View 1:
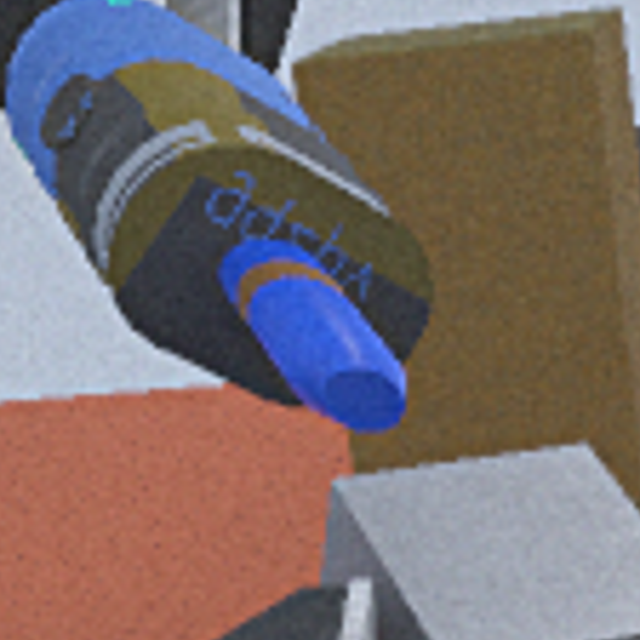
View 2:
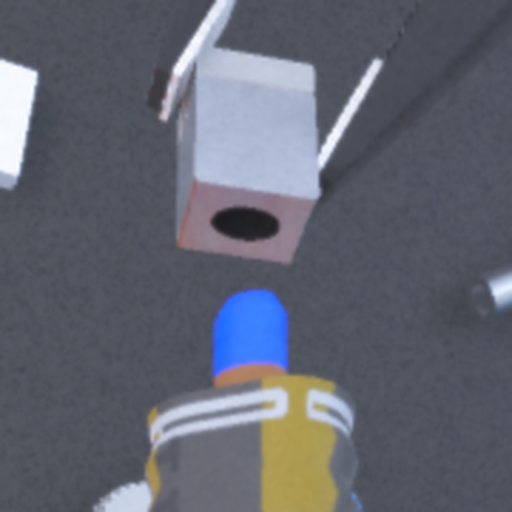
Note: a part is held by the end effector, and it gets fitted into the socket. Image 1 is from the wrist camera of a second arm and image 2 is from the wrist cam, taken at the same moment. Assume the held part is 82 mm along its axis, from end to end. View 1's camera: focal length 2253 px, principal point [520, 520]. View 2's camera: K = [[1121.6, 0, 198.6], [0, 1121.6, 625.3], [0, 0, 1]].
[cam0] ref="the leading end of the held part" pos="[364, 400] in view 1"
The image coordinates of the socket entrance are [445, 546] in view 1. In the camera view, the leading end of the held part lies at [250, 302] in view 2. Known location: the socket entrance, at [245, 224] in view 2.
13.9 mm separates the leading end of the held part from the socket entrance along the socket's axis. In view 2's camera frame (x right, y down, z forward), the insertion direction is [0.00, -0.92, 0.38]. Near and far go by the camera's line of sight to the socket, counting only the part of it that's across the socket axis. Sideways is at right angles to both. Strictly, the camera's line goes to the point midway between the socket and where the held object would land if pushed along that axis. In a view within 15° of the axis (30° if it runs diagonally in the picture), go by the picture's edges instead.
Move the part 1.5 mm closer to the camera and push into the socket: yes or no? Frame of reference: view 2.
No. That move goes the wrong way. Swing the part's rear end 3 degrees closer to the camera, pivoting on its tip. Twist it 33 degrees clockwise, as seen from its rear end. Move the part 1.5 mm farther from the camera. Then slide it straight in.
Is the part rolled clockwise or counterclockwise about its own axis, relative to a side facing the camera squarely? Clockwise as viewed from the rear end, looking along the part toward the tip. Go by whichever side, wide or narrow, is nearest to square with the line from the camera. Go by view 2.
counterclockwise
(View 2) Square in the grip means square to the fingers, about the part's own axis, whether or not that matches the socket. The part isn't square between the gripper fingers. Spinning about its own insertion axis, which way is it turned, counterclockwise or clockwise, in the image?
counterclockwise
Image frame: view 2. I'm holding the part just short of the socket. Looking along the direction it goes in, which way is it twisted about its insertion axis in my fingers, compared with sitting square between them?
Counterclockwise
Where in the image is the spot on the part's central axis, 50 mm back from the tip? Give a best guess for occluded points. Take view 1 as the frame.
[138, 96]
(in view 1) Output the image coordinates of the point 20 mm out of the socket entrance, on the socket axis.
[329, 370]
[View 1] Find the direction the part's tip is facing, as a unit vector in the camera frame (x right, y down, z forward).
[0.42, 0.53, -0.74]
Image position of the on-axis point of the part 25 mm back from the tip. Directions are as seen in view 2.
[249, 479]
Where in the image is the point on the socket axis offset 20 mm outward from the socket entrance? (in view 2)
[247, 349]
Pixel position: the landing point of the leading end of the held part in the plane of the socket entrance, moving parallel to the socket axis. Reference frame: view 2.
[249, 216]
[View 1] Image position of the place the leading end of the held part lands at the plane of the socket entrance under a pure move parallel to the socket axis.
[447, 526]
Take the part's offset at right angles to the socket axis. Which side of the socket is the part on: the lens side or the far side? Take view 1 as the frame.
the lens side
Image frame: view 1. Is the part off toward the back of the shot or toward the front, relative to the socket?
Toward the front
